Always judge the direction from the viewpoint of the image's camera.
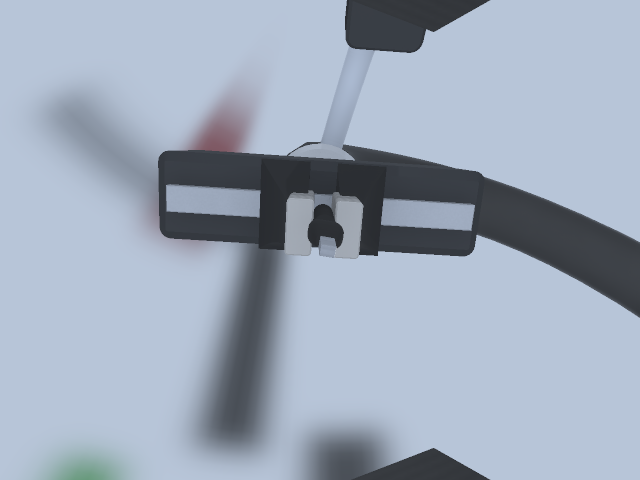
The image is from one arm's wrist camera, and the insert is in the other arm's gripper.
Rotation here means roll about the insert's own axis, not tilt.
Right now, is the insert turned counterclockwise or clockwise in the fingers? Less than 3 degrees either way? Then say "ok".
Clockwise
